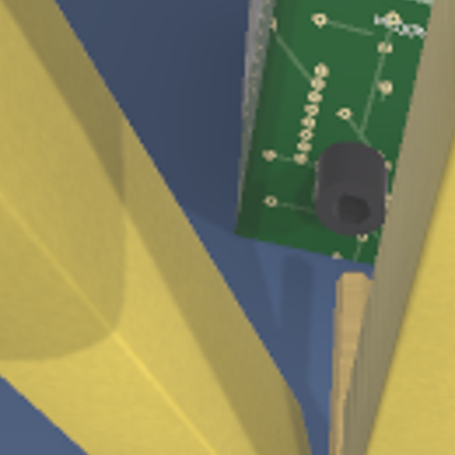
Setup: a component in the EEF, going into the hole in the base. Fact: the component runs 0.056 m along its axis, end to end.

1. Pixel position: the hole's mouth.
[350, 210]

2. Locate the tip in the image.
[354, 281]

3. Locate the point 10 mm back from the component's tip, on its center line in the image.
[352, 343]

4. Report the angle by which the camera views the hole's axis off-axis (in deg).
47

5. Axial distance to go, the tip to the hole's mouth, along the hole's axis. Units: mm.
13.1 mm

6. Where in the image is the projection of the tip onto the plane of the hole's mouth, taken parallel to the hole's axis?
[357, 204]

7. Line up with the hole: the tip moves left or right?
left

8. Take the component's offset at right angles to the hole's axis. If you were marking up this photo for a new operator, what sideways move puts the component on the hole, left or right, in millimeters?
Left, 0.9 mm

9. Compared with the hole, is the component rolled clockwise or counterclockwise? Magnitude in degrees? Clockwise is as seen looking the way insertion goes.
Hard to tell from this view: probably between 7° clockwise and 24° counterclockwise. I'd look again from closer, or from another side.
